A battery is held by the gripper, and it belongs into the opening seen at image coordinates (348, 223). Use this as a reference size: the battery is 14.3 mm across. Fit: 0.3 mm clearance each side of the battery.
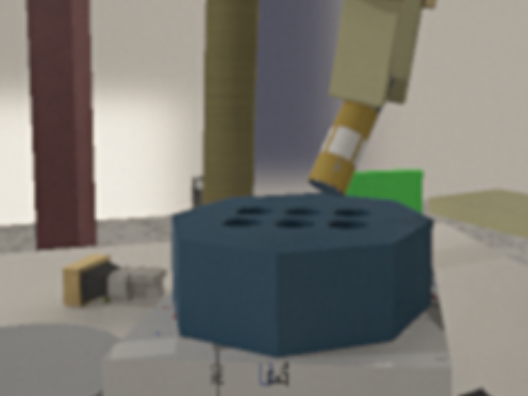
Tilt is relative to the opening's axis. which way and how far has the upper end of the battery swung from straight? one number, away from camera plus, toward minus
+27°
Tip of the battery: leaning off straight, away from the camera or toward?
Toward
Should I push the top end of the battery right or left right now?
Left
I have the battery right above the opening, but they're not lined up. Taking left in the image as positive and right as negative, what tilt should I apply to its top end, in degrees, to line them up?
23°
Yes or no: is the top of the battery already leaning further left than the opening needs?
no
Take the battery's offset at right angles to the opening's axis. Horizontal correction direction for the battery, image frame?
right
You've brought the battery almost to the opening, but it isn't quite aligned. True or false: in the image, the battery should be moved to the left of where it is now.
False
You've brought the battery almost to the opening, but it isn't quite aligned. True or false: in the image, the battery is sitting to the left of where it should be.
True
